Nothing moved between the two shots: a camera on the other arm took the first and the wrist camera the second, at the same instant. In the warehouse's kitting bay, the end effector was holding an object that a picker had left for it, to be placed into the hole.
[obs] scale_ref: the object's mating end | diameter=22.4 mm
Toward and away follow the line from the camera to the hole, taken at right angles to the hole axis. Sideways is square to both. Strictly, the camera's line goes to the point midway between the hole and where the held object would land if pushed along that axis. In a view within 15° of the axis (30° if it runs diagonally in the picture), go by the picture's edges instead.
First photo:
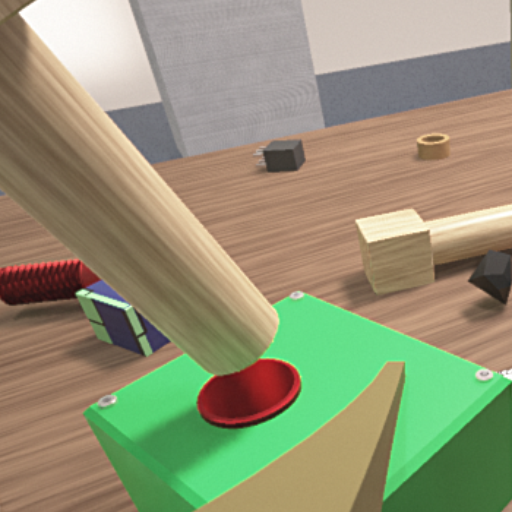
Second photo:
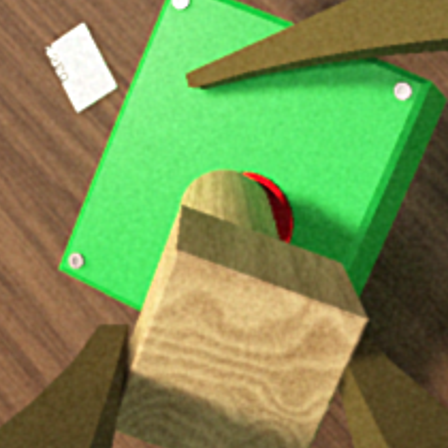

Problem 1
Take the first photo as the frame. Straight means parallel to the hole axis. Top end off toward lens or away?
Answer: toward
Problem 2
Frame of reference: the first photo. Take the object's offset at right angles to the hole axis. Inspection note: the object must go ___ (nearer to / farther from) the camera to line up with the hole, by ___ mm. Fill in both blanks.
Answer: Farther from, 2.0 mm
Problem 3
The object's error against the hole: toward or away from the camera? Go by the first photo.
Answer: Toward
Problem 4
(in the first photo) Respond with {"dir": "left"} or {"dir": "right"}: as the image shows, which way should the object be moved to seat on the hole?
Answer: {"dir": "left"}
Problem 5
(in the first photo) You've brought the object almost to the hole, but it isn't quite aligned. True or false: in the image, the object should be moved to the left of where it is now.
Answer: True
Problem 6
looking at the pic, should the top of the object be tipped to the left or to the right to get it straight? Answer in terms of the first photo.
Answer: right
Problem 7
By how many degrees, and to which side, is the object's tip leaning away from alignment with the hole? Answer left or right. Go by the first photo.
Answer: 21 degrees, right
